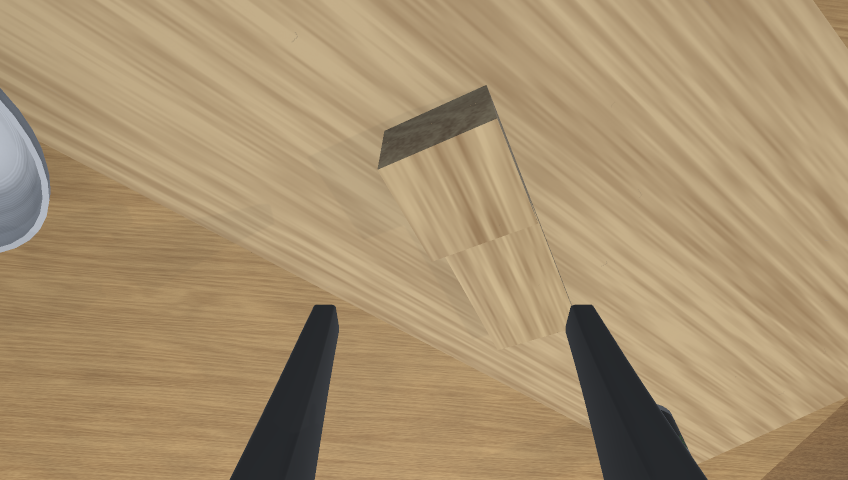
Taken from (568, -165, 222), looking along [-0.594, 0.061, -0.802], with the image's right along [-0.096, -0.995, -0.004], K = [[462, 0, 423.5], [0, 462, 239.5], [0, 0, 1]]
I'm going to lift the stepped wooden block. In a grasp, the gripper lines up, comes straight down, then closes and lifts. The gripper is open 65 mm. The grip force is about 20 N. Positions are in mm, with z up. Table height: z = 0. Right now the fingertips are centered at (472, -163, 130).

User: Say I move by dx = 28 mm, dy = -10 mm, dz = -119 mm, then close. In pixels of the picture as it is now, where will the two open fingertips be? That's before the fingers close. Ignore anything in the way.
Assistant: (388, 80) and (532, 79)

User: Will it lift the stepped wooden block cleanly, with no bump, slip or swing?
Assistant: No.
